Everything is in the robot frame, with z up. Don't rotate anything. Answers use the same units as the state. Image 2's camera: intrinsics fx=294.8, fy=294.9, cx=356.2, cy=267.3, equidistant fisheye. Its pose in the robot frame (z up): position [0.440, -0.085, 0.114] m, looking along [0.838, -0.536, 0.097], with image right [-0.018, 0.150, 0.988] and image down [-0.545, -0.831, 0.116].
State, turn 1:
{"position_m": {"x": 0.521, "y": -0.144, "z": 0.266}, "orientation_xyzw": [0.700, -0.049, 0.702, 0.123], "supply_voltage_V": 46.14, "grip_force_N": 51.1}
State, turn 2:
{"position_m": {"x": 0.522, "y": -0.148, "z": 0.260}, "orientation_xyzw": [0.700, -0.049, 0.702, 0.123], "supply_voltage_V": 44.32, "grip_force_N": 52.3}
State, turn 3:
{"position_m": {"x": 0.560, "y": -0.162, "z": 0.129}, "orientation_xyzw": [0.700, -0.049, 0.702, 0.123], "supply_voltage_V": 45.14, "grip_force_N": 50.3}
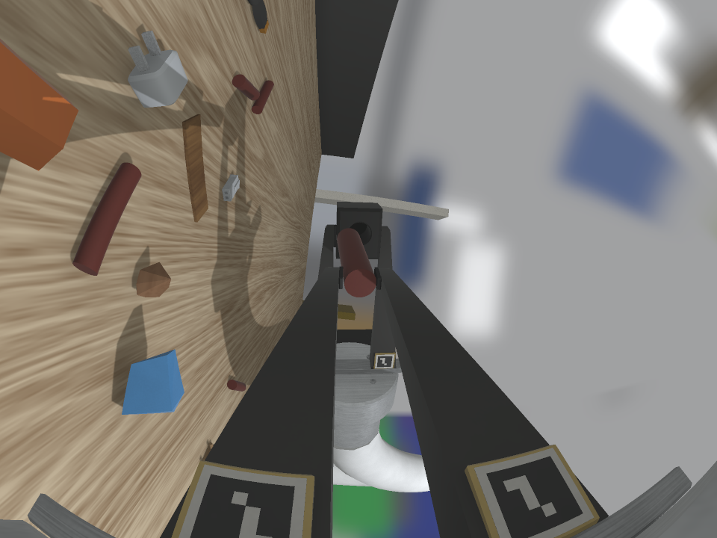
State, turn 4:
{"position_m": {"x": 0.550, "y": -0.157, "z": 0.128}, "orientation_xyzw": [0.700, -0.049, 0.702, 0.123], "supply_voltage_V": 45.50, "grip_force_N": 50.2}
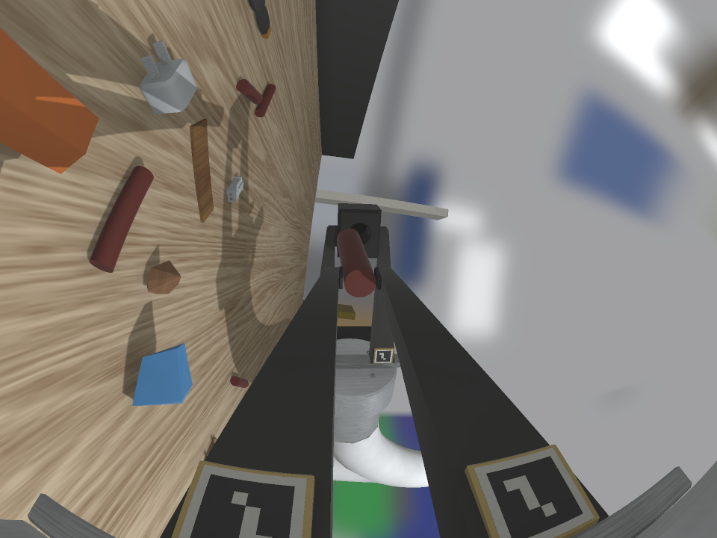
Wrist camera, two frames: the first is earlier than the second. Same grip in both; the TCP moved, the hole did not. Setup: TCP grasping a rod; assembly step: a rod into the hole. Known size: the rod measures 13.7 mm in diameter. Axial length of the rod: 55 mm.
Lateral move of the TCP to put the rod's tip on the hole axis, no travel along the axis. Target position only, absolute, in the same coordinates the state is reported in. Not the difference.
{"x": 0.550, "y": -0.158, "z": 0.136}

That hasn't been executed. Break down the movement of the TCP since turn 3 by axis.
{"x": -0.010, "y": 0.005, "z": -0.001}
